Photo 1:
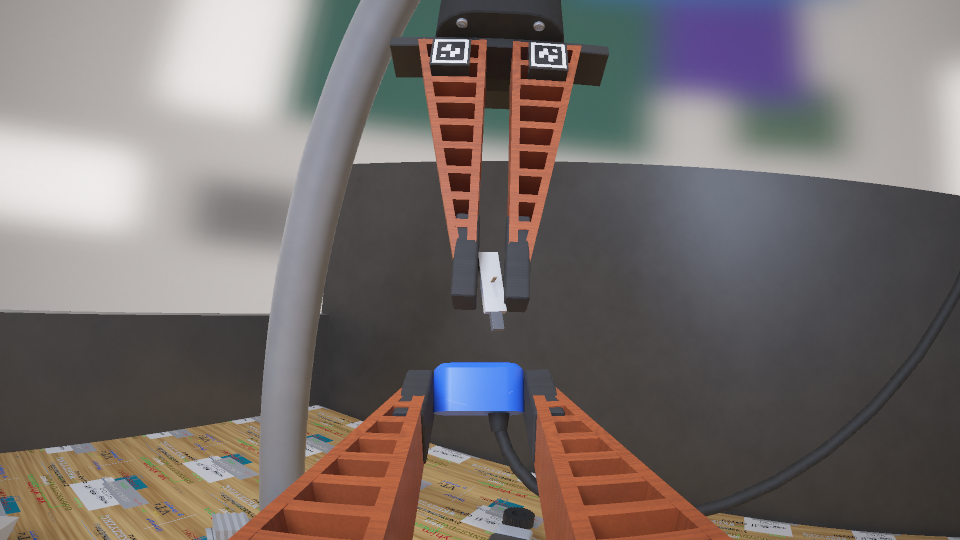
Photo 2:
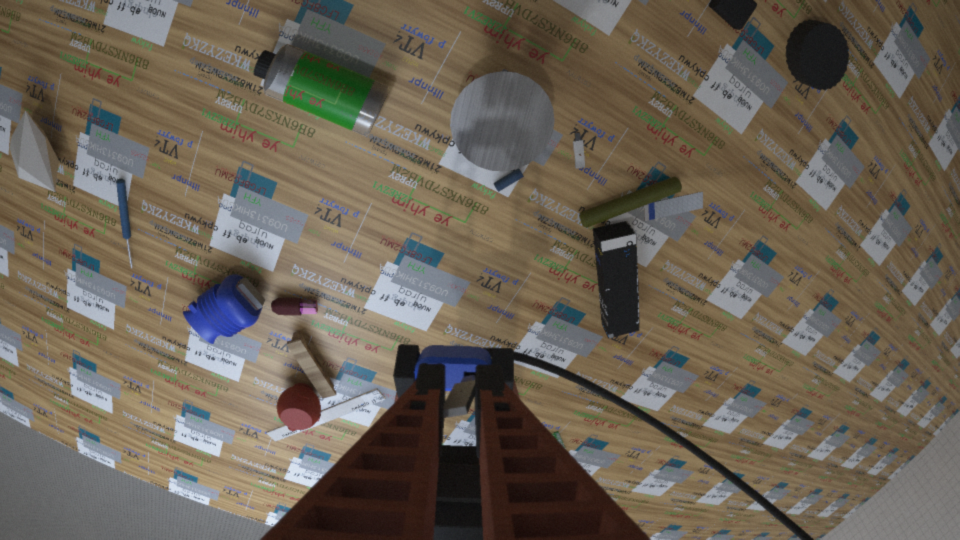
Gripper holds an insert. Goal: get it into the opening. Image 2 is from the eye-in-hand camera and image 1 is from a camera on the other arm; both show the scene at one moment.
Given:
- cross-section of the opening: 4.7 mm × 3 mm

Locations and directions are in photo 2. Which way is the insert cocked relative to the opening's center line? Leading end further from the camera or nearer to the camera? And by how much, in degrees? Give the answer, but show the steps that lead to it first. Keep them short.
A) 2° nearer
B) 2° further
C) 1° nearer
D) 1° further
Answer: Leading end at (469, 378)
30 mm back along its center line: (453, 412)
If it were straight, that would be at (465, 416)
The difference has a component of 2.9 px nearer to the camera
At about 2.99 px/mm, that's 2.9 / 2.99 = 1.0 mm
Its tail end leans asin(1.0 / 30) = 2° that way, so its leading end points further from the camera
So: B

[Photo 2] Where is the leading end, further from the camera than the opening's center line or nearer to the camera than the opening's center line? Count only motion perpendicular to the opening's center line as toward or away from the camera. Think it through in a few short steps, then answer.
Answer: Photo 2: leading end at (469, 378), opening at (469, 375)
Photo 1: leading end at (497, 330), opening at (498, 366)
Let g be the gap along the axis, d the offset away from photo 2's camera, and s the offset to the right in photo 2
s ≈ 0.0 mm
In photo 2 it looks 1.2 mm out along the axis: 0.37 g + 0.93 d = 1.2
In photo 1 it looks 12.6 mm out along the axis: 0.98 g + 0.2 d + 0.01 s = 12.6
Solving: g = 13.7 mm, d = -4.2 mm
So: nearer

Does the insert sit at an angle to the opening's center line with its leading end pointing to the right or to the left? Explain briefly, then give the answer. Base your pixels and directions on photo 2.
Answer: Leading end at (469, 378)
30 mm back along its center line: (453, 412)
If it were straight, that would be at (465, 416)
The difference has a component of 12.3 px to the left
At about 3.38 px/mm, that's 12.3 / 3.38 = 3.6 mm
Its tail end leans asin(3.6 / 30) = 7° that way, so its leading end points to the right
So: right

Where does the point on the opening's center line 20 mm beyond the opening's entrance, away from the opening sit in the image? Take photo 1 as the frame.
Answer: (497, 309)

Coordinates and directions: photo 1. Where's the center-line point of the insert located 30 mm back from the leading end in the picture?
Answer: (487, 253)

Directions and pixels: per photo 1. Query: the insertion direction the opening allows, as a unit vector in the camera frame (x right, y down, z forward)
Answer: [0.01, 0.93, -0.37]

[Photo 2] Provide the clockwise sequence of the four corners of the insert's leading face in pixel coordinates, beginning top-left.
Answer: (462, 376), (474, 374), (475, 381), (464, 383)

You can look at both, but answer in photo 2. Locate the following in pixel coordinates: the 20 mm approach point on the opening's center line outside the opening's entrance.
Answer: (467, 397)

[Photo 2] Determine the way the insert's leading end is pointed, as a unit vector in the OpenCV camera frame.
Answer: [0.13, -0.14, 0.98]

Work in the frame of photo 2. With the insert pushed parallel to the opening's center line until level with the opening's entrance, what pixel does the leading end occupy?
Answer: (470, 365)

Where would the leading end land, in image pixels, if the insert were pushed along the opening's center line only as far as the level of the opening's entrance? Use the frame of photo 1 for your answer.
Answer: (498, 368)
